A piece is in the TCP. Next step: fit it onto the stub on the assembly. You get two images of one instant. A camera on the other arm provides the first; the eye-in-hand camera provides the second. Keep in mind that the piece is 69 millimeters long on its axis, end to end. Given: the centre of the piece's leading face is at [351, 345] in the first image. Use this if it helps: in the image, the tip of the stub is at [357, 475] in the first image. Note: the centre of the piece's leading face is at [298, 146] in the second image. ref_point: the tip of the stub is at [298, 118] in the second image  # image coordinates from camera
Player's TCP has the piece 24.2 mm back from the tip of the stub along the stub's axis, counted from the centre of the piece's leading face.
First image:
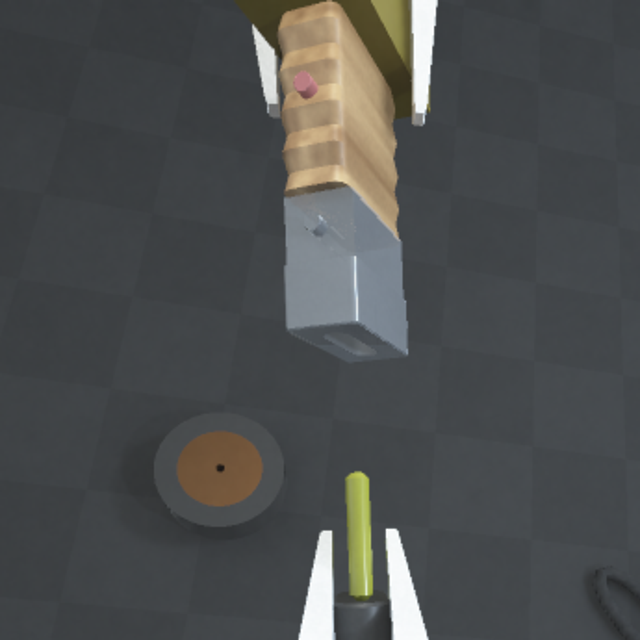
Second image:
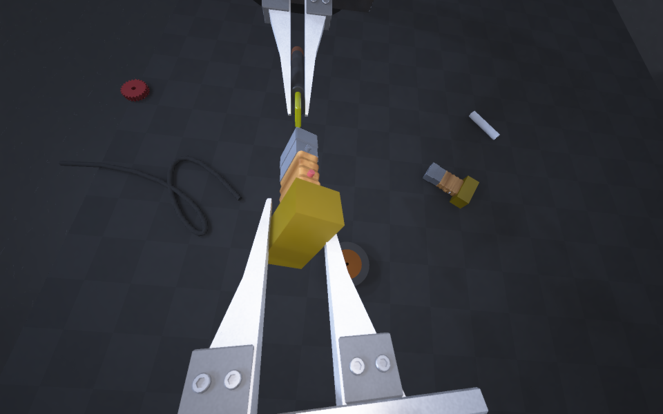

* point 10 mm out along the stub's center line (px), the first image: [354, 418]
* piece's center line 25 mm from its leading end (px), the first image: [346, 205]
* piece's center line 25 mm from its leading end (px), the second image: [298, 175]
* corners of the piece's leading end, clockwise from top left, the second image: [296, 125], [317, 135], [299, 165], [279, 157]
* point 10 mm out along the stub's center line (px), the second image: [298, 126]
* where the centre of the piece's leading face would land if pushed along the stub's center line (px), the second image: [298, 124]
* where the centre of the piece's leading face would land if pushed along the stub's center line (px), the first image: [357, 476]
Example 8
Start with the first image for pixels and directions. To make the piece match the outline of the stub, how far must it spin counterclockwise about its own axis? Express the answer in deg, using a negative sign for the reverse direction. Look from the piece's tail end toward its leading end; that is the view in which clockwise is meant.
24
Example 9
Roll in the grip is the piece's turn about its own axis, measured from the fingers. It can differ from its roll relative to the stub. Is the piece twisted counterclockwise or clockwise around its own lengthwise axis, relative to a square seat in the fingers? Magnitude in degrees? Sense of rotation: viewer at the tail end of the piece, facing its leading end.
24 degrees clockwise
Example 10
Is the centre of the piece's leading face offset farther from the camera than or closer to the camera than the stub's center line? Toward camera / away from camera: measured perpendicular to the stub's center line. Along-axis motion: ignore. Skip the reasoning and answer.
farther
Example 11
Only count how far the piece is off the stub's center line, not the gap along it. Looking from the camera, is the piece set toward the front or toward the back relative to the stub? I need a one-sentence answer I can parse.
It is set toward the back.
